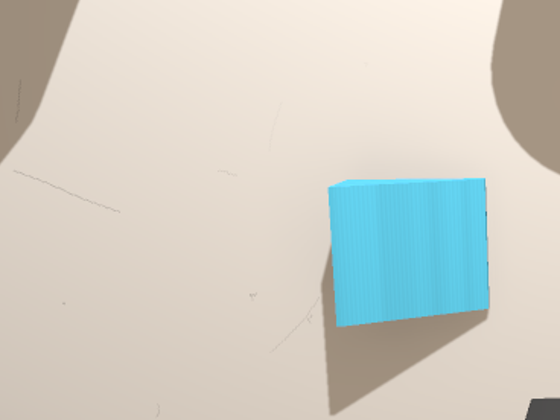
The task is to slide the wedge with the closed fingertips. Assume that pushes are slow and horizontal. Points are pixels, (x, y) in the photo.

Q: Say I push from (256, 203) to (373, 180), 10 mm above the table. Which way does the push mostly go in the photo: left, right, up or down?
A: right

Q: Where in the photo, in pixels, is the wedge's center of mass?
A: (396, 248)

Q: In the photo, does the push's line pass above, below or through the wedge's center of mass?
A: Above it

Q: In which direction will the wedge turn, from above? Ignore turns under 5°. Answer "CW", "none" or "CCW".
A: CW
